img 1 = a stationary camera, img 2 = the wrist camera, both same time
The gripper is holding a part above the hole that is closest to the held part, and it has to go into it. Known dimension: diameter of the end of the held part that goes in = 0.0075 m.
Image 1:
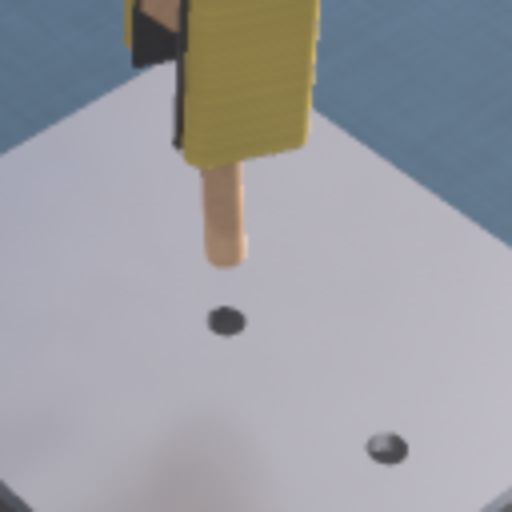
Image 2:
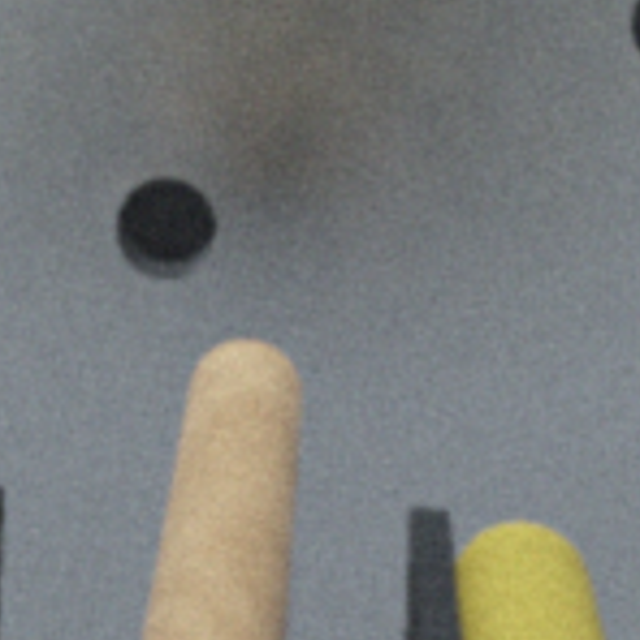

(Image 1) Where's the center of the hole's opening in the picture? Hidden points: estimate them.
(226, 321)
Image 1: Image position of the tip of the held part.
(225, 253)
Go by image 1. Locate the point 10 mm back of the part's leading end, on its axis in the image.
(223, 214)
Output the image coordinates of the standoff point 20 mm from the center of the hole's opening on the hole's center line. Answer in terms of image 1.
(231, 245)
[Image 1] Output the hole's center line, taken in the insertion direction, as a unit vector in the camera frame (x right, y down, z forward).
[-0.02, 0.79, 0.62]
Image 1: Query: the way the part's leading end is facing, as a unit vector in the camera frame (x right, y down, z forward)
[0.06, 0.77, 0.64]
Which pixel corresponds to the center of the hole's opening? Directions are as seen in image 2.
(165, 228)
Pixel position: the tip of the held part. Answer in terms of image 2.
(246, 396)
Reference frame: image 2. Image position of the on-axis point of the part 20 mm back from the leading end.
(228, 535)
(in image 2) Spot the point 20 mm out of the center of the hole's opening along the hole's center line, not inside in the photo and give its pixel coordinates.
(142, 300)
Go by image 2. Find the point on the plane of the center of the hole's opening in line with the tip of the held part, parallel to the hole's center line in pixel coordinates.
(261, 289)
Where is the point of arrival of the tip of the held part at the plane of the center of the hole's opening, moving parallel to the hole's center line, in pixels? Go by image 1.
(218, 353)
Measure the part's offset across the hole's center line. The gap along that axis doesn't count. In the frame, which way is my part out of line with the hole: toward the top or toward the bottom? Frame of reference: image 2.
bottom
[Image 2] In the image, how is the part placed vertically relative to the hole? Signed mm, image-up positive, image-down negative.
-4 mm
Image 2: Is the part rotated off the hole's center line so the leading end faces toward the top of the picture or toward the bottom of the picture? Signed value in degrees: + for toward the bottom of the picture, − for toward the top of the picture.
-5
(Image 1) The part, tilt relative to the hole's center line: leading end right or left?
Right
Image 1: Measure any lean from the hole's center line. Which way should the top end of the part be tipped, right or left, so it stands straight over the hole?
It should be tipped right.
